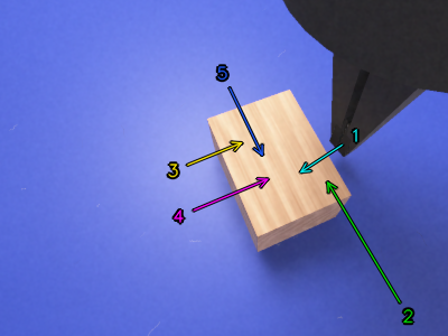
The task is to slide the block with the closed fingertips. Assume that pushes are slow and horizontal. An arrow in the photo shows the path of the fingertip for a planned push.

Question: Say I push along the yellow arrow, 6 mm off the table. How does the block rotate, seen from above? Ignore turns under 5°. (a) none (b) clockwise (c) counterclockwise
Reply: b
